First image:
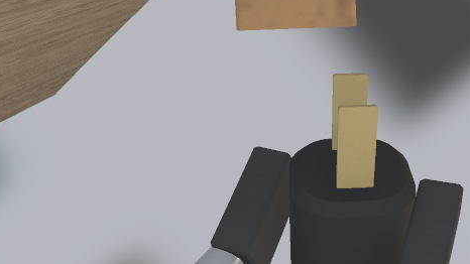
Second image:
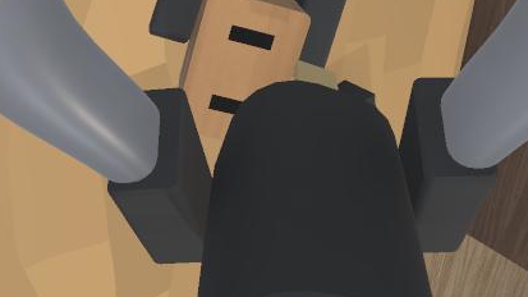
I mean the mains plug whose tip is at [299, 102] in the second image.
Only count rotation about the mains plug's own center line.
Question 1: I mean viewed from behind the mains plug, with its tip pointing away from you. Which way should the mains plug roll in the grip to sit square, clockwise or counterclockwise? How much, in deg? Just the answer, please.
counterclockwise, 23°
